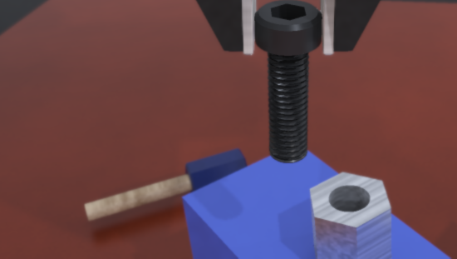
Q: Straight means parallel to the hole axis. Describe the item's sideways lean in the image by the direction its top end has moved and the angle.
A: Right, 4°
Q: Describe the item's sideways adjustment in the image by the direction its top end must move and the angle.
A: Left, 4°
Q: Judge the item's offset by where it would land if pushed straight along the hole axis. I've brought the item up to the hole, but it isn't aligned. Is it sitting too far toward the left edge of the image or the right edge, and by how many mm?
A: The left edge, 9 mm
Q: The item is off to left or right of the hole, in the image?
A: Left
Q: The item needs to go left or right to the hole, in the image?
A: Right
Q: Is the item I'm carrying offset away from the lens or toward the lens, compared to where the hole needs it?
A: It's offset toward the lens.
